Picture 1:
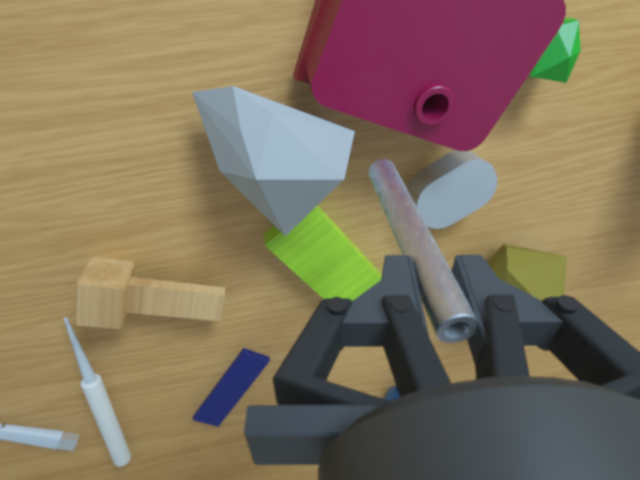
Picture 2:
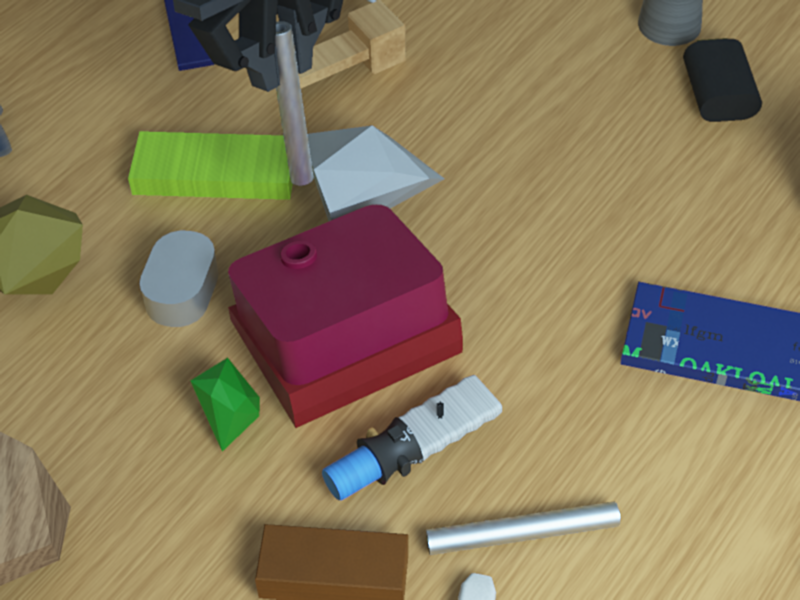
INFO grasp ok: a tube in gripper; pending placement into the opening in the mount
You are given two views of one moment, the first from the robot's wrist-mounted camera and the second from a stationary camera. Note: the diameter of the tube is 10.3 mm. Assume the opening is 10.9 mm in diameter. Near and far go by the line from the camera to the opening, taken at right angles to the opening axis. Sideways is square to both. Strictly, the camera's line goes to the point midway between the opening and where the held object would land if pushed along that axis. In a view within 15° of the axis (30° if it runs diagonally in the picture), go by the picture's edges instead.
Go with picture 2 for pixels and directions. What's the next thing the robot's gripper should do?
Tilt the tube's tail end 2° away from the viewer, pivoting on its tip. Shift the tube 8.1 mm to the left and 28.3 mm toward the viewer. Then guide it straight in.
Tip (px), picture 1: (381, 171)
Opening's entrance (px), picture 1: (435, 106)
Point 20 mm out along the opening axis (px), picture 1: (453, 129)
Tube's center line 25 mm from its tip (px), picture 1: (398, 207)
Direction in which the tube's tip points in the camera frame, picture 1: [-0.12, -0.61, 0.78]
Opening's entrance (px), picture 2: (298, 251)
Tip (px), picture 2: (301, 178)
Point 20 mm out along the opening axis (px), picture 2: (290, 215)
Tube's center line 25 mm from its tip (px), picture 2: (295, 132)
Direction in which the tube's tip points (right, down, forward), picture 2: [0.07, 0.73, 0.68]
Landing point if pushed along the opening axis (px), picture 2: (308, 210)
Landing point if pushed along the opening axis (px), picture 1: (371, 148)
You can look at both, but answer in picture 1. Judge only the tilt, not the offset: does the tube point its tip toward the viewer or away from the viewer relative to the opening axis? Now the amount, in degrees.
2° away
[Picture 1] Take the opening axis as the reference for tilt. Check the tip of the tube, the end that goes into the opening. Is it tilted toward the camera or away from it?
Away from it
